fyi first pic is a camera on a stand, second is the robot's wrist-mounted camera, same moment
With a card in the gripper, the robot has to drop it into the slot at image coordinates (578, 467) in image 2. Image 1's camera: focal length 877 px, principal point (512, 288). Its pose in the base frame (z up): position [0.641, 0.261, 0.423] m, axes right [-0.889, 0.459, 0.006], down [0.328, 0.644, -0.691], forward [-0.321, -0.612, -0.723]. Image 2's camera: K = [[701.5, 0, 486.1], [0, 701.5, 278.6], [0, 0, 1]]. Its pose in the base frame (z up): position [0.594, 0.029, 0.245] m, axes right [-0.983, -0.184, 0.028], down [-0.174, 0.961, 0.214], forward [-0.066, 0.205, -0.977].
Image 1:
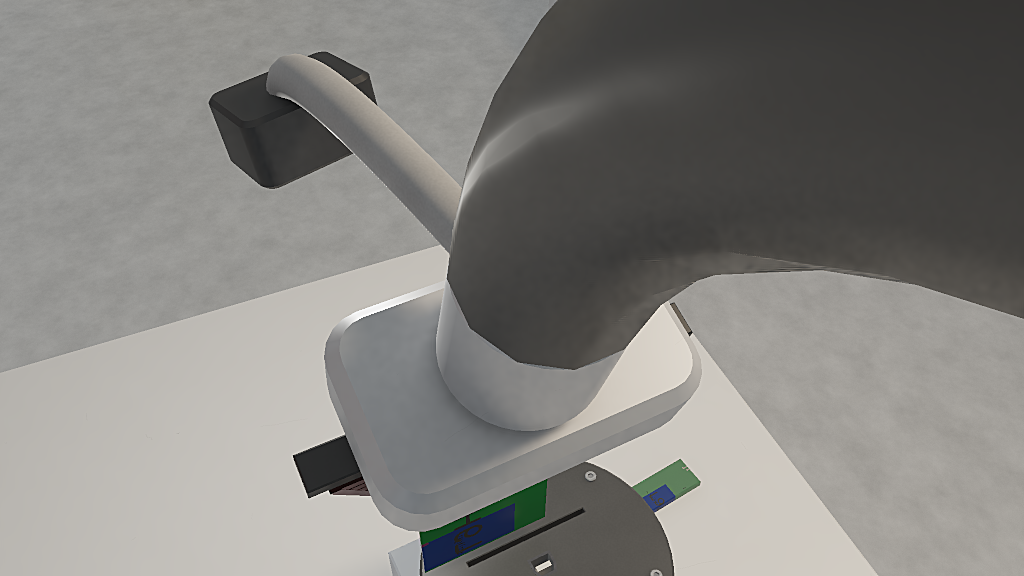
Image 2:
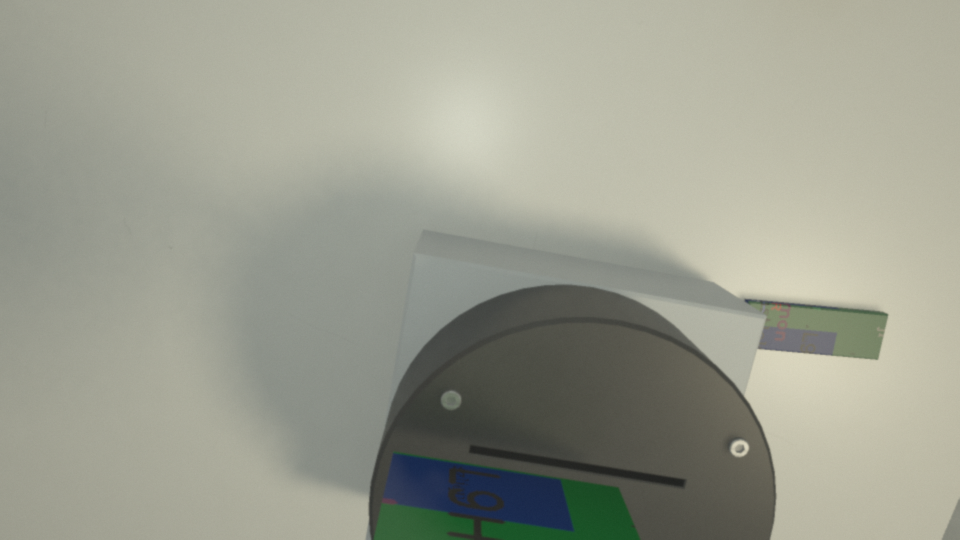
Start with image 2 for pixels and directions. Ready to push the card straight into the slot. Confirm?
Not yet. Move the card 17.1 mm right and 8.0 mm farther from the camera. Then push it straight in.
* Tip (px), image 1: (486, 543)
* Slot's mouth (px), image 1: (527, 536)
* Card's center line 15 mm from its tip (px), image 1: (485, 525)
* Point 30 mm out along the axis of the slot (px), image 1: (528, 499)
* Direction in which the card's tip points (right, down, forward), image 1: [-0.01, 0.69, 0.72]
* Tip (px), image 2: (506, 470)
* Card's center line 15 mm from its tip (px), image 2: (510, 504)
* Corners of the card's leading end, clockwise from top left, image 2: (399, 451), (612, 485), (612, 489), (398, 455)
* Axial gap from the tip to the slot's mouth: 9.2 mm
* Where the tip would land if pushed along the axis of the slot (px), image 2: (504, 452)
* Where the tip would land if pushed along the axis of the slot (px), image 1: (486, 554)
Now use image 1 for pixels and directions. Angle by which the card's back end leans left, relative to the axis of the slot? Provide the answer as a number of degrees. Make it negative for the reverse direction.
0
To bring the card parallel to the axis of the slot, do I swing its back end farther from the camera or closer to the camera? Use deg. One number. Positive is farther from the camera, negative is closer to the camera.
0
